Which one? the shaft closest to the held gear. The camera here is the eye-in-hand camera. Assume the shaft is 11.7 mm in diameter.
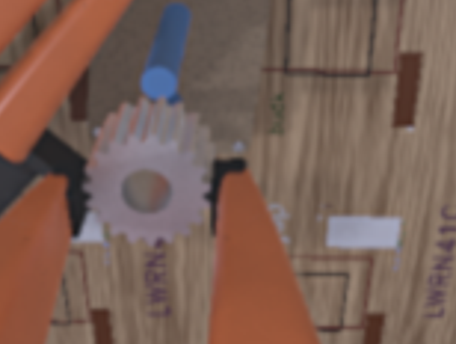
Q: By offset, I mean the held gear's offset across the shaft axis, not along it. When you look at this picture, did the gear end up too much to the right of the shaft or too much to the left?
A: right

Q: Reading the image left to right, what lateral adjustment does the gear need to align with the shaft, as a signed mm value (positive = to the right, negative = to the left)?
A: -3.6 mm
